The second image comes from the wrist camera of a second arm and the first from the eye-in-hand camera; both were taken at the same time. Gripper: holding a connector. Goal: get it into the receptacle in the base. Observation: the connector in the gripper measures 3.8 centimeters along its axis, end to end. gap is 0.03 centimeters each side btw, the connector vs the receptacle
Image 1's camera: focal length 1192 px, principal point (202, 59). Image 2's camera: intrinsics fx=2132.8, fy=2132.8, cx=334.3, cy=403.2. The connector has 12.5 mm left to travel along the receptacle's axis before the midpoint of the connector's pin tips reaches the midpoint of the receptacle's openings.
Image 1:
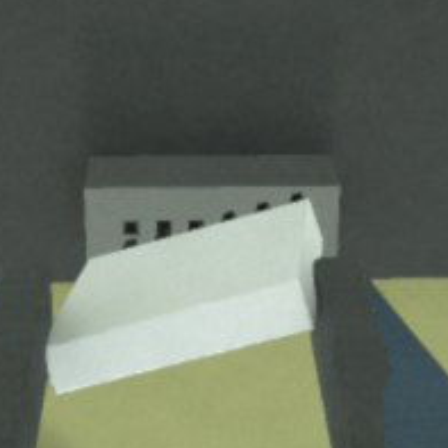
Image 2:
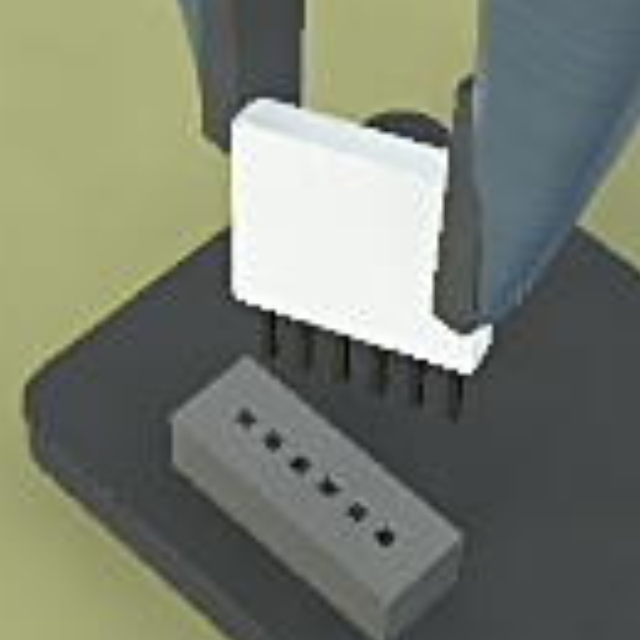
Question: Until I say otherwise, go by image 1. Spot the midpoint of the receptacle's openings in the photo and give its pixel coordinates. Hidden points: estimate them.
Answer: (212, 227)

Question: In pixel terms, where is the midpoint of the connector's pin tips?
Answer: (214, 221)

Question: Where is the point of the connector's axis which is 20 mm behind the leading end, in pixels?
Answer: (195, 275)

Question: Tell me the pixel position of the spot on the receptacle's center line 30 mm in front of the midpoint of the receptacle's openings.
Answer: (218, 333)

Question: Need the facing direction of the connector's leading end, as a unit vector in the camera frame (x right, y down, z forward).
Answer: [0.13, -0.22, 0.97]

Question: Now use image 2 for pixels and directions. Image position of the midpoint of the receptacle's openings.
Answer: (315, 474)

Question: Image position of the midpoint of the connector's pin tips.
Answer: (359, 385)

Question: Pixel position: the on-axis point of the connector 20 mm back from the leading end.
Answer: (362, 265)

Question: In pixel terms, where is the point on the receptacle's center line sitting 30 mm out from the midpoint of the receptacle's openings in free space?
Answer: (322, 338)

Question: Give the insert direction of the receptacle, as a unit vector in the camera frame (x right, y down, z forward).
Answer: [-0.04, 0.56, 0.83]

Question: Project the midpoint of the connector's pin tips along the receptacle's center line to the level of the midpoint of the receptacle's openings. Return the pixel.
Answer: (355, 440)

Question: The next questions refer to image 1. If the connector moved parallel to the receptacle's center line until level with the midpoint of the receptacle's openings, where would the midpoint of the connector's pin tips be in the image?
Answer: (211, 183)

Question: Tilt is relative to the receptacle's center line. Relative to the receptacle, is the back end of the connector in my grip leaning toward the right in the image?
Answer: No

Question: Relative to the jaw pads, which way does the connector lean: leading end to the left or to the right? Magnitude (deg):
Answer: 9° right

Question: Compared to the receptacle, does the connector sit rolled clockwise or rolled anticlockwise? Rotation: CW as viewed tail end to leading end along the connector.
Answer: Anticlockwise

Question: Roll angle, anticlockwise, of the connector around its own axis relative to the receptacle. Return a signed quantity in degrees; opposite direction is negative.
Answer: +19

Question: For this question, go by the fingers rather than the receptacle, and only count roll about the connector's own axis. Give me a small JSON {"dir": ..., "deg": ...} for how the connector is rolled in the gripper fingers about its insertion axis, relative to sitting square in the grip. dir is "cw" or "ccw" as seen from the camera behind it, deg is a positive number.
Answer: {"dir": "ccw", "deg": 19}

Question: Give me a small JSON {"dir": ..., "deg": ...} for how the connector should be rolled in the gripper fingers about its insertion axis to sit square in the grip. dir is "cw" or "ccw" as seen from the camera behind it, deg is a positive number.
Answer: {"dir": "cw", "deg": 19}

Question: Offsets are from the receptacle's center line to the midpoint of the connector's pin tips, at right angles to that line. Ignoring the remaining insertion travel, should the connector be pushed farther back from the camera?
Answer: Yes.

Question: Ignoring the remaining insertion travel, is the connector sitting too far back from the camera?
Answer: No.

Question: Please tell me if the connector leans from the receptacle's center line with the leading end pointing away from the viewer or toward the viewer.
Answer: Away

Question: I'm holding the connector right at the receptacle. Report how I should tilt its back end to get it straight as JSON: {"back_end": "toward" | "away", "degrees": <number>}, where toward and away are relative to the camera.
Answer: {"back_end": "away", "degrees": 7}

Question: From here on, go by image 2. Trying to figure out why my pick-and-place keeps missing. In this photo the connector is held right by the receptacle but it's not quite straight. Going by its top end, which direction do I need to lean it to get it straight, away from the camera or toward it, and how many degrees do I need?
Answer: Toward the camera, 11°

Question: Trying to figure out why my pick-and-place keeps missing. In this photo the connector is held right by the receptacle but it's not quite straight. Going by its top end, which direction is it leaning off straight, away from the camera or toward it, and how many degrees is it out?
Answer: Away from the camera, 11°
